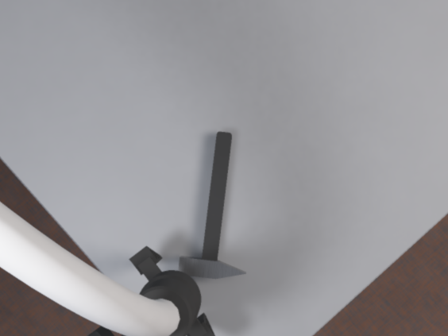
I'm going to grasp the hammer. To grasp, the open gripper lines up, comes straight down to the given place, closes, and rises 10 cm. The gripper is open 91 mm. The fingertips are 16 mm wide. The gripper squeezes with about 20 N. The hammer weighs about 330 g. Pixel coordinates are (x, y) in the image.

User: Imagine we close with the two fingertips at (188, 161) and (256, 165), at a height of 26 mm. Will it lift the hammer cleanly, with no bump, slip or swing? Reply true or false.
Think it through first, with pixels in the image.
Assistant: Way in: clear.
Between the pads: nothing. They close 9 mm short of it.
Answer: false
